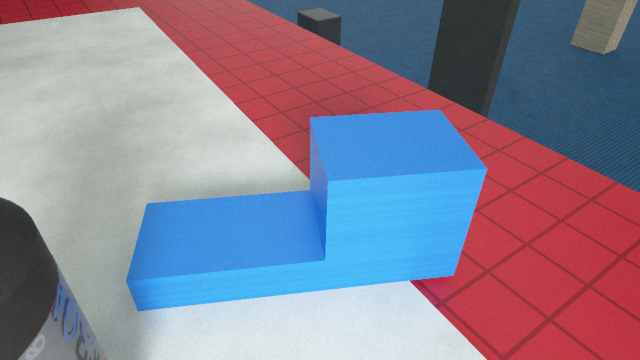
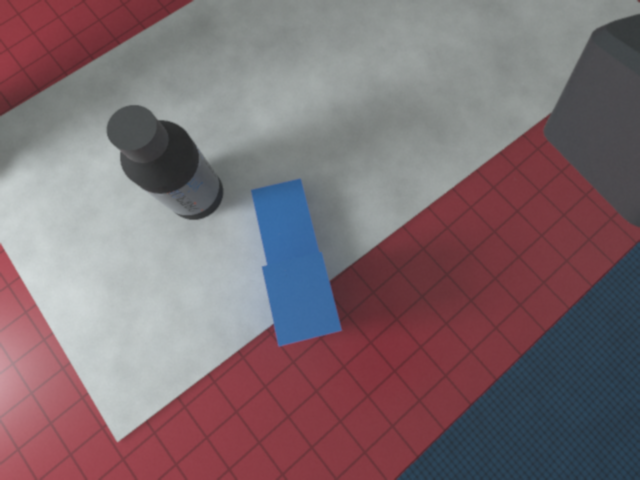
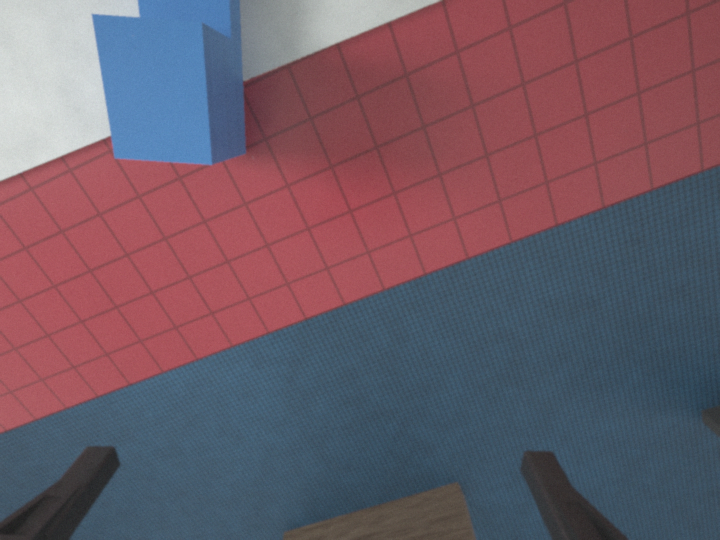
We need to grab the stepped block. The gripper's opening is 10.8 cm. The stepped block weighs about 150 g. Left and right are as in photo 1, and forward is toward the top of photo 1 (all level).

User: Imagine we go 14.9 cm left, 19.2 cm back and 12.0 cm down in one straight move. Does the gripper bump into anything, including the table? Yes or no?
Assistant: Yes
